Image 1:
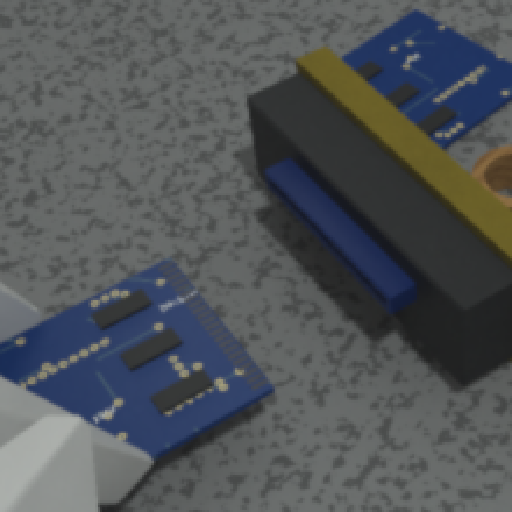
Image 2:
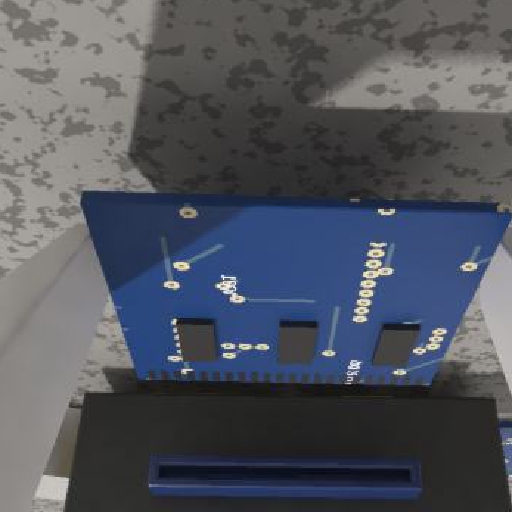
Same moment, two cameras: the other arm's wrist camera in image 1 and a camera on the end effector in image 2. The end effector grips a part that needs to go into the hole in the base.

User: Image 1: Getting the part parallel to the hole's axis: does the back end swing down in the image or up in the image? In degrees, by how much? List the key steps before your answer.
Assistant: Leading end at [220, 321]
30 mm back along its center line: [97, 387]
If it were straight, that would be at [98, 387]
The difference has a component of 0.1 px down in the image
At about 4.72 px/mm, that's 0.1 / 4.72 = 0.0 mm
Its back end leans asin(0.0 / 30) = 0° that way
Answer: 0°

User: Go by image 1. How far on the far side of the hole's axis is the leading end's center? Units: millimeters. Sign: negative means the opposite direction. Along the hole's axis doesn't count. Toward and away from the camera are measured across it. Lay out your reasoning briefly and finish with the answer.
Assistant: Image 1: leading end at [220, 321], hole at [324, 239]
Image 2: leading end at [284, 378], hole at [285, 472]
Let g be the gap along the axis, d the offset away from image 1's camera, and s the offset downward in image 1
s ≈ 5.1 mm
In image 1 it looks 28.6 mm out along the axis: 0.94 g + 0.34 d = 28.6
In image 2 it looks 13.9 mm out along the axis: 0.23 g + 0.75 d + 0.61 s = 13.9
Solving: g = 28.4 mm, d = 5.7 mm
Answer: 5.7

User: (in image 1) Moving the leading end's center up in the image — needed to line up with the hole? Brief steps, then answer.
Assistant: Leading end at [220, 321], hole at [324, 239]
Gap along the axis ≈ 28.5 mm
Pushed straight in, it lands at [327, 263]
Its miss has a component of 22.6 px down in the image
Scale that way ≈ 4.41 px/mm
Offset = 22.6 / 4.41 = 5.1 mm
Answer: Yes

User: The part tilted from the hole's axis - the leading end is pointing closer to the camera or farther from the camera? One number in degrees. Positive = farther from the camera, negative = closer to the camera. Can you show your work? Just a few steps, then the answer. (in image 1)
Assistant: If it were straight, the part would be seen about 76° from end-on
It's seen about 78° from end-on
Its back end leans 78 - 76 = 2° farther from the camera, so its leading end points closer to the camera
Answer: -2

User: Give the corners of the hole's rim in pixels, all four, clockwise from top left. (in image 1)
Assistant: [268, 179], [384, 298], [384, 304], [269, 185]

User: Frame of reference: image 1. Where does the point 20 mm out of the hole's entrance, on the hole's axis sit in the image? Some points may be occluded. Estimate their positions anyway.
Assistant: [248, 280]

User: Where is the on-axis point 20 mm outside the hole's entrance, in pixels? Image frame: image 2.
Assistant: [285, 441]

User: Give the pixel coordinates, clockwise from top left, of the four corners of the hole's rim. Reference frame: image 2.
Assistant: [160, 464], [410, 468], [411, 479], [158, 475]

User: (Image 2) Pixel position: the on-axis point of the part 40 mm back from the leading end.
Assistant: [294, 248]

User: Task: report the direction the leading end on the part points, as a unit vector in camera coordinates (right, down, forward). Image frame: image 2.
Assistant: [-0.04, 0.62, 0.79]

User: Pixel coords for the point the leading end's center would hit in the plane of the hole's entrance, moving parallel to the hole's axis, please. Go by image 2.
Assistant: [283, 430]
